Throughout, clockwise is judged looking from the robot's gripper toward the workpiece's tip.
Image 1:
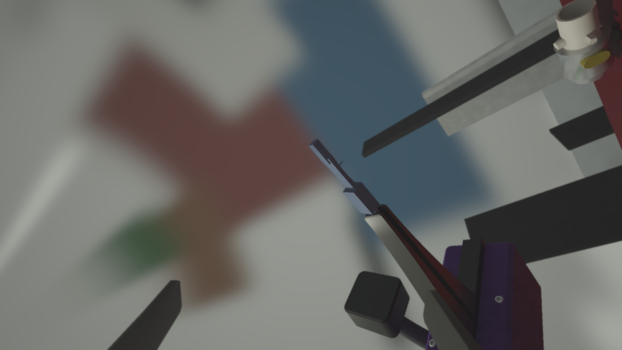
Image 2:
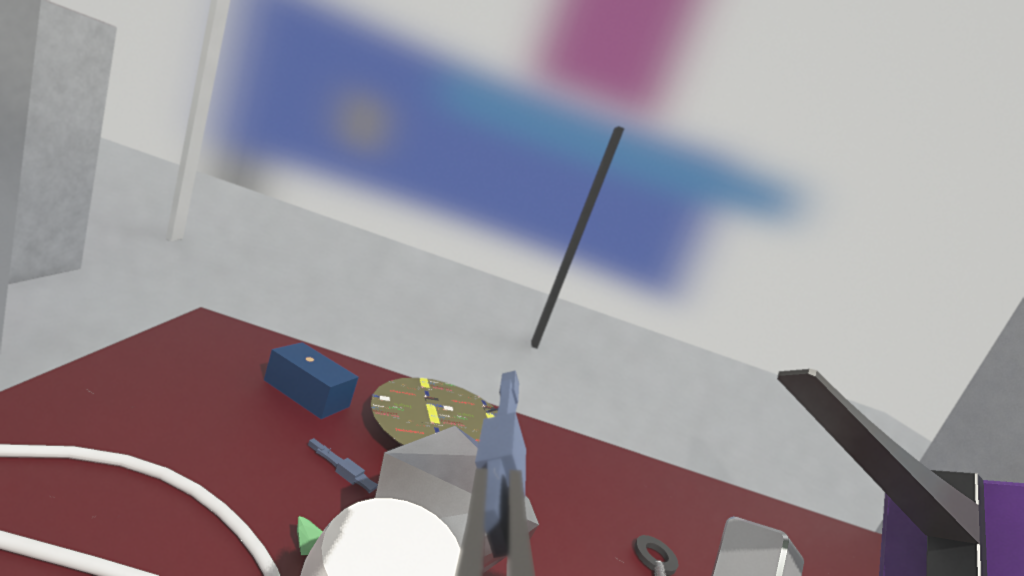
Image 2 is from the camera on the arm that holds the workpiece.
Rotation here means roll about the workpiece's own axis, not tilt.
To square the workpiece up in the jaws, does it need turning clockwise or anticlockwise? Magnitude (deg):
Clockwise, 17°
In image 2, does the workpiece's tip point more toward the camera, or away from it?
Away
